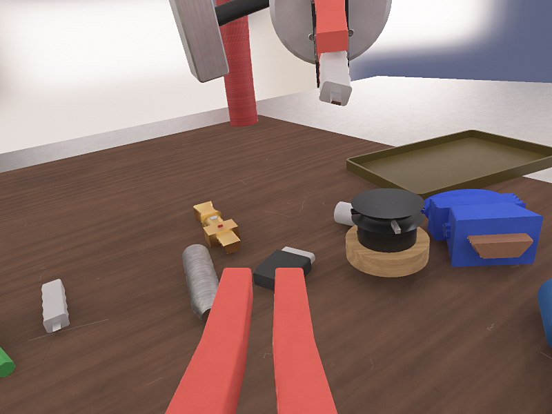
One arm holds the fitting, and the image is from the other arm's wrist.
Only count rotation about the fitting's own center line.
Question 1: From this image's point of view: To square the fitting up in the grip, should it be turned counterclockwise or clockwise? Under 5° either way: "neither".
Counterclockwise
